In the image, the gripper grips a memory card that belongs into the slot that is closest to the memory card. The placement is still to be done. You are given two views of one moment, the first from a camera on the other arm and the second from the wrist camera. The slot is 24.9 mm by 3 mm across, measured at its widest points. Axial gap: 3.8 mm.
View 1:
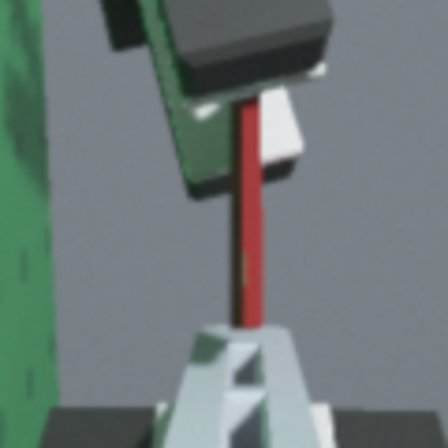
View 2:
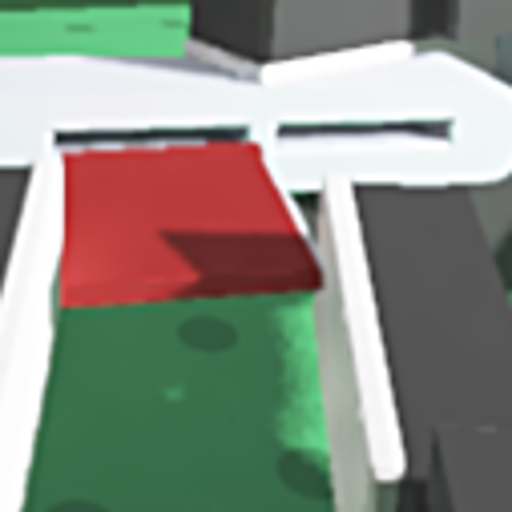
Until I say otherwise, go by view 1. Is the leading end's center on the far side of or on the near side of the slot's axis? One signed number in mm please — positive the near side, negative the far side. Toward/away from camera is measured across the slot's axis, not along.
0.1
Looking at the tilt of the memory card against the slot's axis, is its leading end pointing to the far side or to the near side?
near side
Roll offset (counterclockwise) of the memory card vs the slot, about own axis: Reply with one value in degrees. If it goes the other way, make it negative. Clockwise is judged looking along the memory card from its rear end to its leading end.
4
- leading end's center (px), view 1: (245, 329)
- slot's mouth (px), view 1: (244, 362)
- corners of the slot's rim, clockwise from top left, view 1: (233, 343), (256, 343), (258, 385), (231, 384)
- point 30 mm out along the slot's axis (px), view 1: (245, 110)
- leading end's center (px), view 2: (160, 154)
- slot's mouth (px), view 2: (151, 143)
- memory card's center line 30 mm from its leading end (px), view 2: (193, 277)
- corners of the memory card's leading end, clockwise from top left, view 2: (60, 150), (259, 140), (259, 158), (60, 168)
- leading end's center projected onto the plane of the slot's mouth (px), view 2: (152, 143)
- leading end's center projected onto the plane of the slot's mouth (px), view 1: (244, 362)
